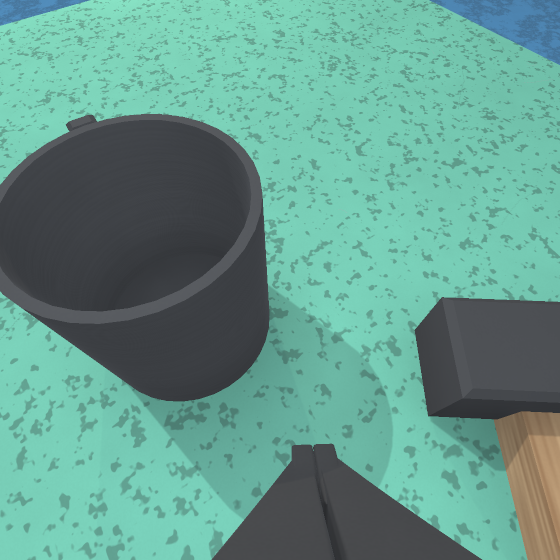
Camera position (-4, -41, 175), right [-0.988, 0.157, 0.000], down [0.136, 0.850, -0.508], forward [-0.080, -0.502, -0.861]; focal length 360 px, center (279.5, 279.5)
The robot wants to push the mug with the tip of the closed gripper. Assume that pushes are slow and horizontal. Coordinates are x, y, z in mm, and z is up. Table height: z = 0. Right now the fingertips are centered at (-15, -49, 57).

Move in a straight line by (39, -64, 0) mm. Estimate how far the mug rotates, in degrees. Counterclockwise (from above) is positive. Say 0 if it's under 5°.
0

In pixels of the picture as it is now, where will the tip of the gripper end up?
(177, 287)

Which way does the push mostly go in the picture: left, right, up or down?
up

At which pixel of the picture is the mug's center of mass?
(165, 273)

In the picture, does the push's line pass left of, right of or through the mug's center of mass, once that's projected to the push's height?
Through it

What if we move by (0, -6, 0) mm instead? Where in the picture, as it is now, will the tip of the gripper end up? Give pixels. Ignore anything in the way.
(308, 434)

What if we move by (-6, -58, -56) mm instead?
(292, 339)
